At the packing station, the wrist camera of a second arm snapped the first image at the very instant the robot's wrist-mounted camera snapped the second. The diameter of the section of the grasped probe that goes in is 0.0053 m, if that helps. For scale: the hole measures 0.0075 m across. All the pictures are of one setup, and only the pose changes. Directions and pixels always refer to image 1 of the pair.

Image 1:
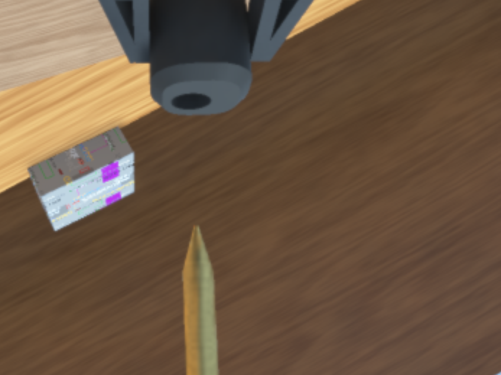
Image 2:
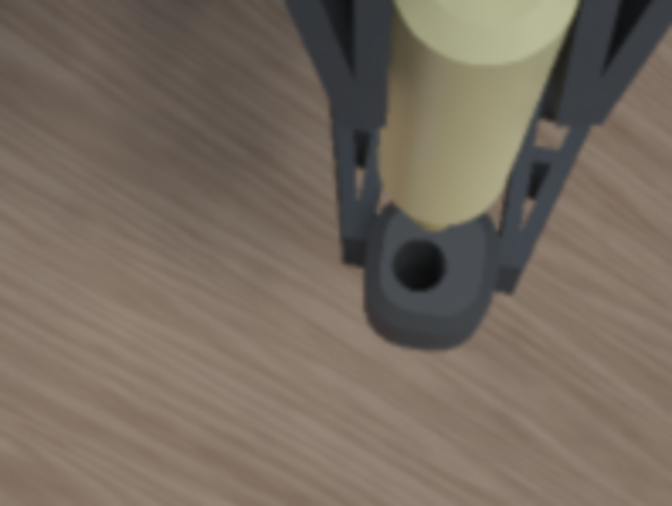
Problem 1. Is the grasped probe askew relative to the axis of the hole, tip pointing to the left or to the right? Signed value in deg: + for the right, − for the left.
0.0
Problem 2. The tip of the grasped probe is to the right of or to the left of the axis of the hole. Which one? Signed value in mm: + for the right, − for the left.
0.0
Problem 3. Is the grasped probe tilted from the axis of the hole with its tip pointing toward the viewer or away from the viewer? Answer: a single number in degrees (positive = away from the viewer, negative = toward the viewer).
0.0
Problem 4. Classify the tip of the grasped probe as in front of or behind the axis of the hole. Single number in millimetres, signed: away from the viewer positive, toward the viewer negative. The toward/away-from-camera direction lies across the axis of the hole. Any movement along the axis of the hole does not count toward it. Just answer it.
0.0
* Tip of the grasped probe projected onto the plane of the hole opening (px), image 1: (191, 101)
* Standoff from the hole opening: 23.6 mm

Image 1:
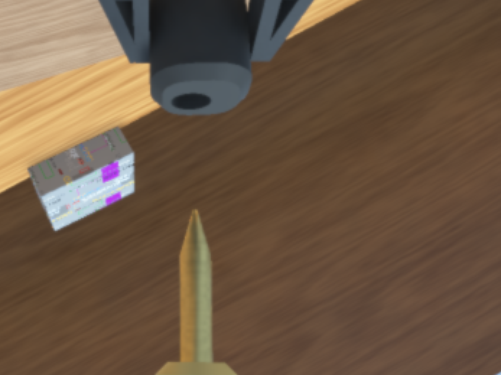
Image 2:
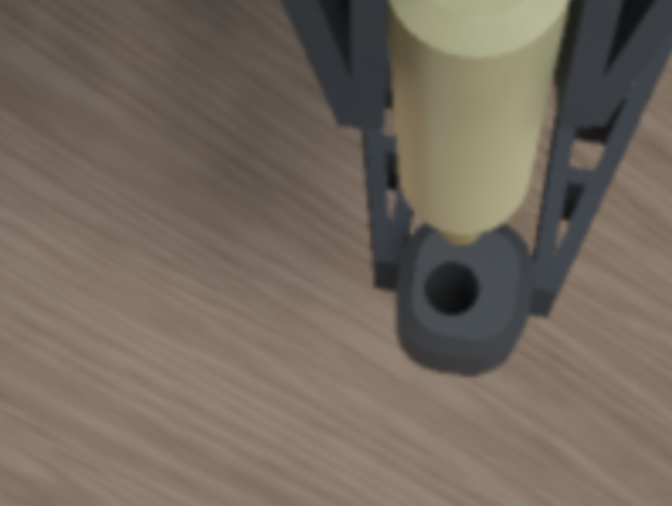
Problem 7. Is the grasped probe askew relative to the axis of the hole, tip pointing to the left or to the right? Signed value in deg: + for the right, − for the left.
1.8
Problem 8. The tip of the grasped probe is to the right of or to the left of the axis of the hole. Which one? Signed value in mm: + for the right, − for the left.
-0.1
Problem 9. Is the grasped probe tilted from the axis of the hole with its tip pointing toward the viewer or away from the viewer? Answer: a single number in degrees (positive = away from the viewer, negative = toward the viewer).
0.8
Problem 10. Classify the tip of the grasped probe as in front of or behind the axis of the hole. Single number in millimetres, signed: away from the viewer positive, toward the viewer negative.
-1.5
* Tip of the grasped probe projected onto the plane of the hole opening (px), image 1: (190, 98)
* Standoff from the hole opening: 21.0 mm

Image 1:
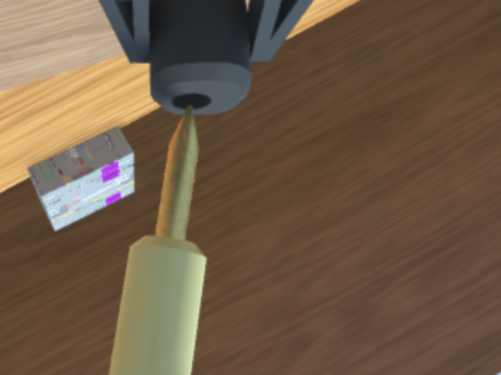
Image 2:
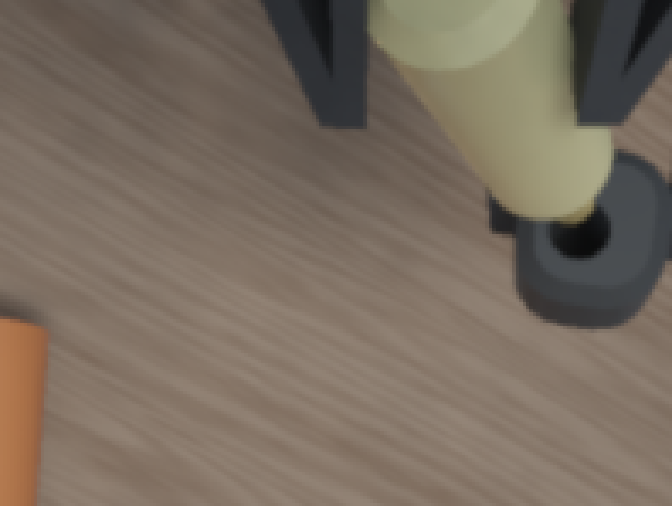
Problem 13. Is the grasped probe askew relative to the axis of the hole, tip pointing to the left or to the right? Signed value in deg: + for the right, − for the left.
10.2
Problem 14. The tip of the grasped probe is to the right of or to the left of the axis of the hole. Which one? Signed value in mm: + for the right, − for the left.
-0.2
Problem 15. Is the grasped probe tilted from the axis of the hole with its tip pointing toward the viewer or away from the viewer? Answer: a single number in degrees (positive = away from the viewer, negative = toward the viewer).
-1.5
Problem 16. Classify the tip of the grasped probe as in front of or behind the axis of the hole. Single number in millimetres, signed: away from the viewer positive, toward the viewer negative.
-1.4
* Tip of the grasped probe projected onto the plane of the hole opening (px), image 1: (189, 98)
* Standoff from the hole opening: 1.4 mm

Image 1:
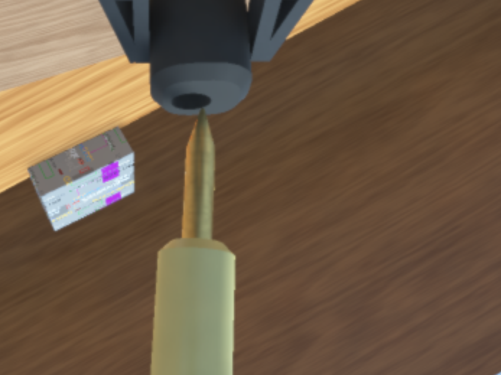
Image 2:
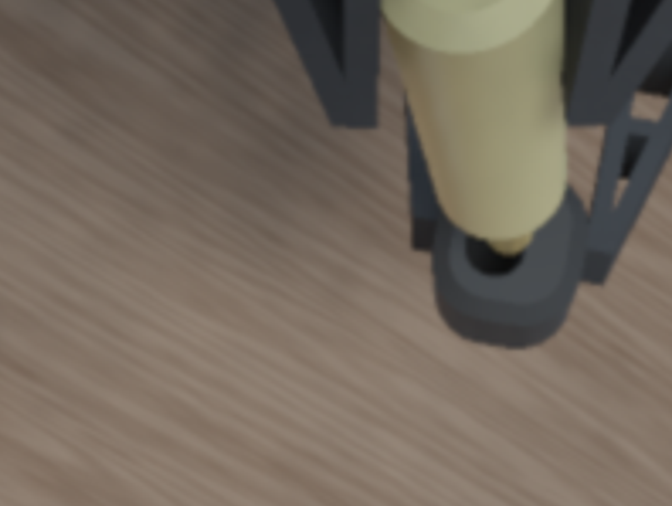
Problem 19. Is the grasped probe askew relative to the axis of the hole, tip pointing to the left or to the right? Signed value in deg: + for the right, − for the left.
4.7
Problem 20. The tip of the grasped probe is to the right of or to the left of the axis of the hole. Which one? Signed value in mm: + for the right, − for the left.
2.1
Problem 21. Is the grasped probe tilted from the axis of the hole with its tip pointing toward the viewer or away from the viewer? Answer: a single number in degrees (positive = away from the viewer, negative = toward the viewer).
1.0
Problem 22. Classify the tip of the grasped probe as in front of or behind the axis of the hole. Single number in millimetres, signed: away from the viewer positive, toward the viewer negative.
0.5
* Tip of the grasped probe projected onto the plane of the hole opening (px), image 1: (202, 102)
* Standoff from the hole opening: 1.4 mm

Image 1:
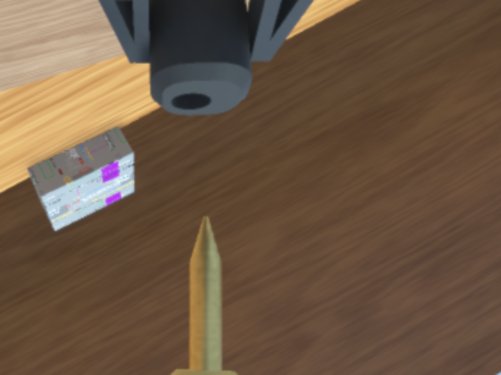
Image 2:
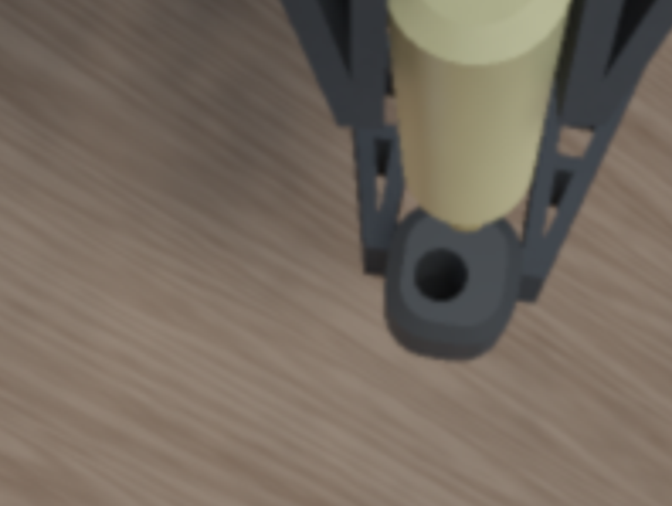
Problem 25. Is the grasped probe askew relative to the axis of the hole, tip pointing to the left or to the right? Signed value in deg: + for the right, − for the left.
2.8
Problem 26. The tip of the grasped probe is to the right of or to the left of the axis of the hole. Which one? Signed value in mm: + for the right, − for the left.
1.8
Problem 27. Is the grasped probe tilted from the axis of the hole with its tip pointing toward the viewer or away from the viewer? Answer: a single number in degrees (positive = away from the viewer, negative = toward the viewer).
-0.2
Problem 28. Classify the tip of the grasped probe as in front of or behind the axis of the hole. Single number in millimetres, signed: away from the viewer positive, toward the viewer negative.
-1.7
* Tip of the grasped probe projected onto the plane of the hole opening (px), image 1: (200, 97)
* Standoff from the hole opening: 22.3 mm

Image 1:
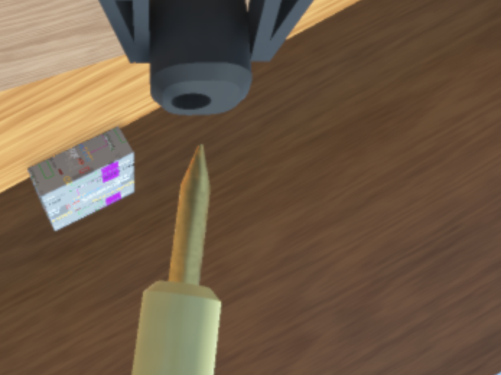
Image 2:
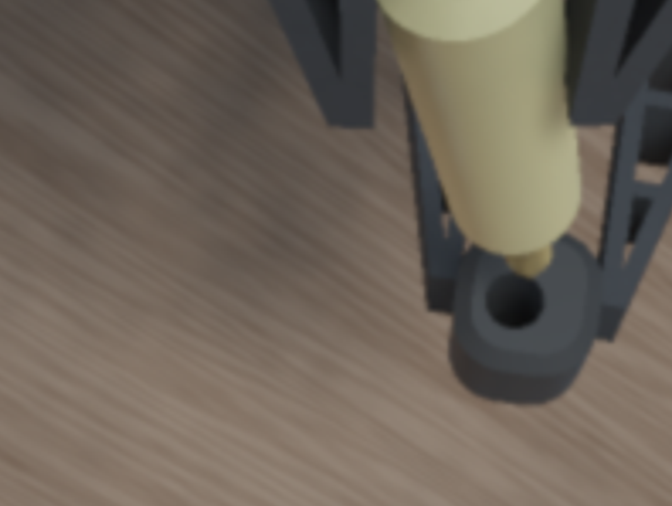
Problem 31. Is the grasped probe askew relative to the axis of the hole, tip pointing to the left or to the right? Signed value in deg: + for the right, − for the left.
9.1
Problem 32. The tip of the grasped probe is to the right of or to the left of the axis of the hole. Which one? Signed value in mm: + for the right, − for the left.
1.4
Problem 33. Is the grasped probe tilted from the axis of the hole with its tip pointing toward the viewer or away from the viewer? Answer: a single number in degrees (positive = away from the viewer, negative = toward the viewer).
-1.3
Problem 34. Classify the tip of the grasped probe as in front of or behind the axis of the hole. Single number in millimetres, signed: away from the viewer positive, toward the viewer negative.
-0.7
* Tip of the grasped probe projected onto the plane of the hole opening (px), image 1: (198, 99)
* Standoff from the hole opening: 8.8 mm
